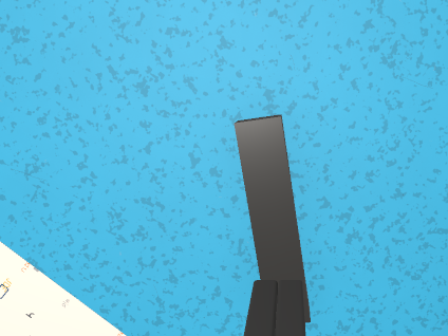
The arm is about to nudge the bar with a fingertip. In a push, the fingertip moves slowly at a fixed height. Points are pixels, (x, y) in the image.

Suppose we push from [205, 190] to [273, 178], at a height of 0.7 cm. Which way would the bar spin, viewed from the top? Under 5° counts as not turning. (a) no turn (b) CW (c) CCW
b
